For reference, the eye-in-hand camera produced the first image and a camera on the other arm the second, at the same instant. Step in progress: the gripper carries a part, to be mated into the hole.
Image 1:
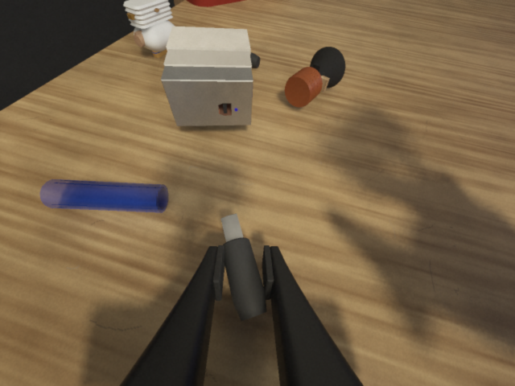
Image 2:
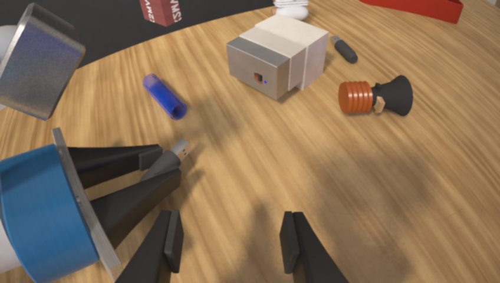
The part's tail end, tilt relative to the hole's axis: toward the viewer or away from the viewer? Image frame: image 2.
toward
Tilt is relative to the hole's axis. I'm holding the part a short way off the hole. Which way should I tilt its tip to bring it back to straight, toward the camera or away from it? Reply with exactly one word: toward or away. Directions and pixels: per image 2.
toward
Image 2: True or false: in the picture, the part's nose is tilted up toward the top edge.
True
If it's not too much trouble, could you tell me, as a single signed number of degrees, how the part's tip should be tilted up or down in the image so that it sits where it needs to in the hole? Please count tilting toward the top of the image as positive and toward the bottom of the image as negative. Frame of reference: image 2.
-8°
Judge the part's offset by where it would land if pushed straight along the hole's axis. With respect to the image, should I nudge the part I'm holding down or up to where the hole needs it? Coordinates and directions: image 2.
up
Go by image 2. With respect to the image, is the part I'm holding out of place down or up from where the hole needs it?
down
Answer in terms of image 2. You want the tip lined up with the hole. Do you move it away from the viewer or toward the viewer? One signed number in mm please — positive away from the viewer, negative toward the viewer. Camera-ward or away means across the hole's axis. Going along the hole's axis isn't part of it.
-6.8
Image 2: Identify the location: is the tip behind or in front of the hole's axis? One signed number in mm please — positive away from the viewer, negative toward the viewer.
6.8
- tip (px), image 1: [229, 218]
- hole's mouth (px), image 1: [225, 109]
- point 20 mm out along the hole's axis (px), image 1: [225, 131]
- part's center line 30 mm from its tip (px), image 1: [246, 287]
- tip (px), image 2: [185, 143]
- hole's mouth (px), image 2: [258, 78]
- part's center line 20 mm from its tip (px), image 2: [165, 166]
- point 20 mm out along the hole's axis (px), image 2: [238, 92]
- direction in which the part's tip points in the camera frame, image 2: [0.52, -0.68, 0.52]
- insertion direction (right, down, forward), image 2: [0.68, -0.60, 0.43]
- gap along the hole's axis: 68.7 mm
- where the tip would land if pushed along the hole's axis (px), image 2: [258, 87]
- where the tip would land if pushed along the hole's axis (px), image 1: [226, 121]
